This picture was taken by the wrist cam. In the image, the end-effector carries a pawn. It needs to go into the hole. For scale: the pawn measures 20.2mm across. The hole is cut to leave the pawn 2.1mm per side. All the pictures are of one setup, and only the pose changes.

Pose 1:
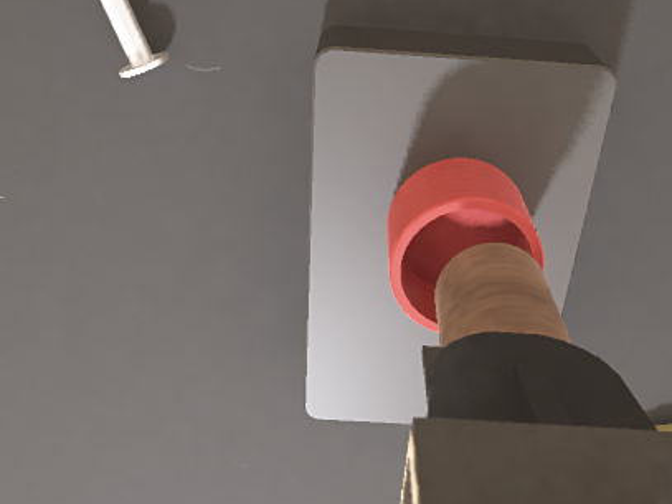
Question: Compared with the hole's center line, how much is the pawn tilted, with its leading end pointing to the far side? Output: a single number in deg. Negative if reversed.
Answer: 4
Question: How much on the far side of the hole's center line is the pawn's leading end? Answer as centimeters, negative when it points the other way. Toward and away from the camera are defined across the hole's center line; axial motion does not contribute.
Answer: 0.42
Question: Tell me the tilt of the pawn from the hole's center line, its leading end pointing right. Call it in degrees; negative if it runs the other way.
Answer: 1
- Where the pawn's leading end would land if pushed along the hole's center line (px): [488, 286]
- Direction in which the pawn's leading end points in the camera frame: [0.03, -0.50, 0.87]
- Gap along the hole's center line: 0.26 cm

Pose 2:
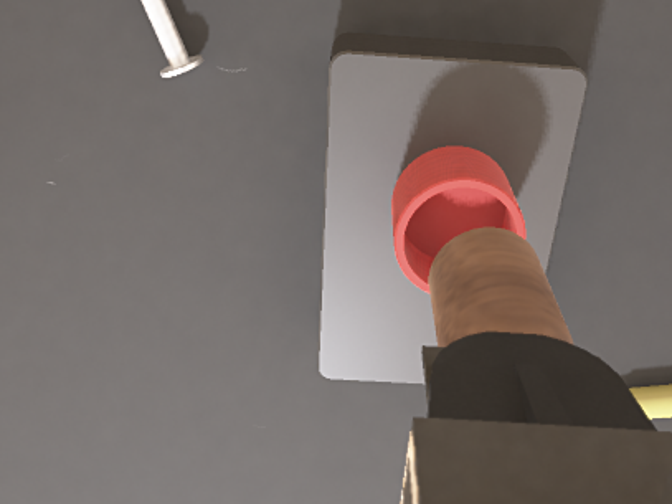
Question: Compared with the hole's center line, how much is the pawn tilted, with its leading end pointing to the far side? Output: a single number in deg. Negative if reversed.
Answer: 0
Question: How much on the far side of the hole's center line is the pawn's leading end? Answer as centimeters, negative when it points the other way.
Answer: -0.57
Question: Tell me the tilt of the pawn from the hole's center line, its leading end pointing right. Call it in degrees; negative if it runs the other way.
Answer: 0
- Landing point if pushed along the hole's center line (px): [466, 214]
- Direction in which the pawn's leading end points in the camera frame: [-0.01, -0.56, 0.83]
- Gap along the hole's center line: 2.84 cm
